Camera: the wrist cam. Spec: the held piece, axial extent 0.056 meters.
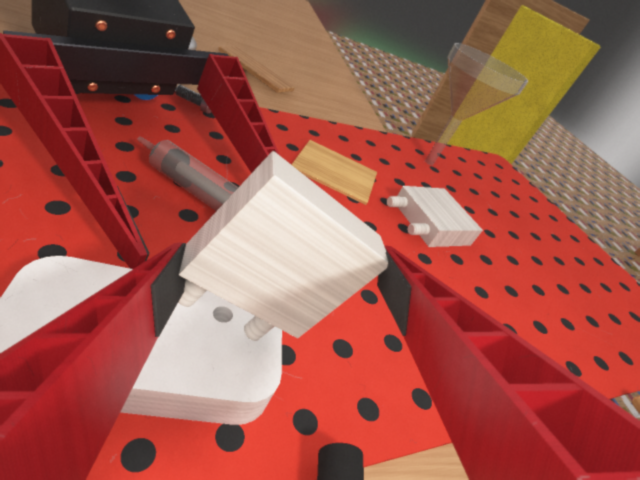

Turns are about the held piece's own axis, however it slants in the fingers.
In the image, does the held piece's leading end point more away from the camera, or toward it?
away
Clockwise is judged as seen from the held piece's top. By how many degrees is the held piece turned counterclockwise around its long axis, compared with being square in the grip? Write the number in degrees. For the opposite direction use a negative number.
4
